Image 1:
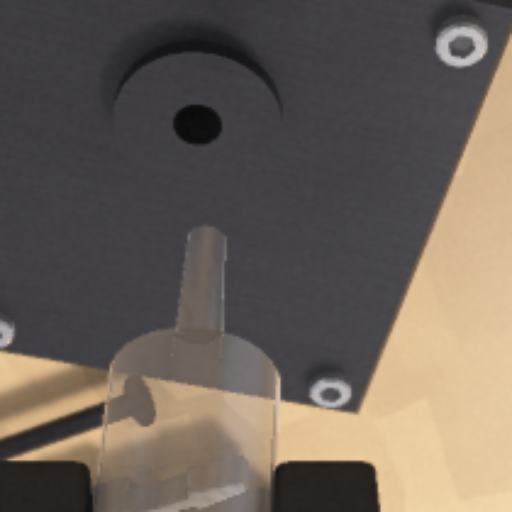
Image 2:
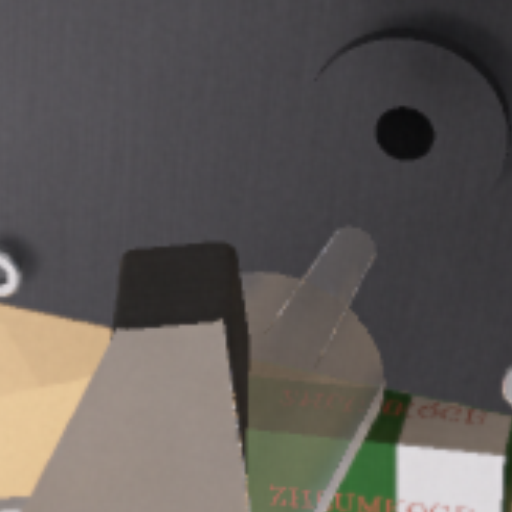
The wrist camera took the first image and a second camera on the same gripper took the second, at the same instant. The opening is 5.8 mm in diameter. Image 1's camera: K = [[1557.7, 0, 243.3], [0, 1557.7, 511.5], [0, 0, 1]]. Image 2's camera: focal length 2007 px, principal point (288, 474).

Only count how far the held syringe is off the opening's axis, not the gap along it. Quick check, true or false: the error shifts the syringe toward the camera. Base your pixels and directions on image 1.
False

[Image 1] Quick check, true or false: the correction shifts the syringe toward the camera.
True

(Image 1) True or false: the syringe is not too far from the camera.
False

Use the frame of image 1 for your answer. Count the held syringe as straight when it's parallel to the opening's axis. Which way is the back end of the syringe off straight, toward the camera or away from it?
Away from the camera, by 6°.

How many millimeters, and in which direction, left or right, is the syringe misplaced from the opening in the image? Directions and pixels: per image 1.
2.1 mm, right
